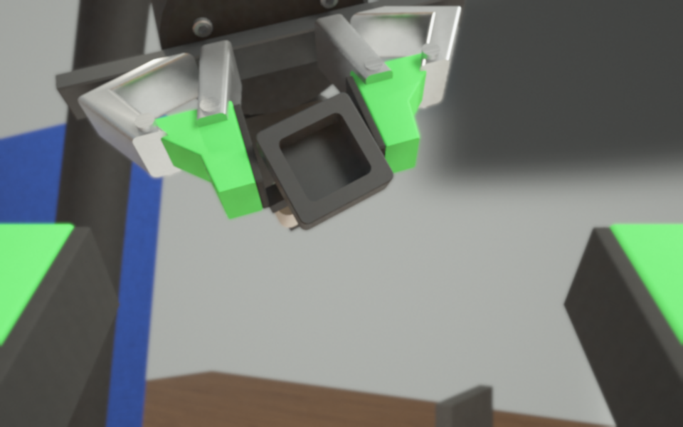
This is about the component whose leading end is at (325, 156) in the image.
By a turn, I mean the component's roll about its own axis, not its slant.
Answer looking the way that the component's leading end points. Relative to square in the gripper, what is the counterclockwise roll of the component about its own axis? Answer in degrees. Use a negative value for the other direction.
-12

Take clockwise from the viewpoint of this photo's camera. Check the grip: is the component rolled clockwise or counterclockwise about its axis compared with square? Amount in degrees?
12° counterclockwise

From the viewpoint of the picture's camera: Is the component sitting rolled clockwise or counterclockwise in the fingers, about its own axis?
Counterclockwise

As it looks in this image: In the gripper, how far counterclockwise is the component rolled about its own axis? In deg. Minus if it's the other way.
12

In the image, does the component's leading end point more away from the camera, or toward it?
Toward
